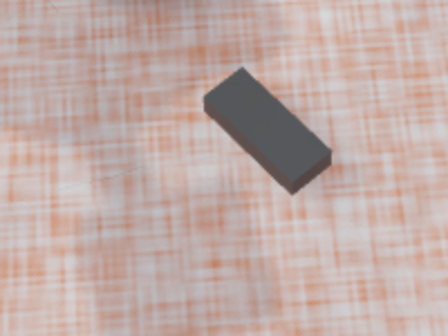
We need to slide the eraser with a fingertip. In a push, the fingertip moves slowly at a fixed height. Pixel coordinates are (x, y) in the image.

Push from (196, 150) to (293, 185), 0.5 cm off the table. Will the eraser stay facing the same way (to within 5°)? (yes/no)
no
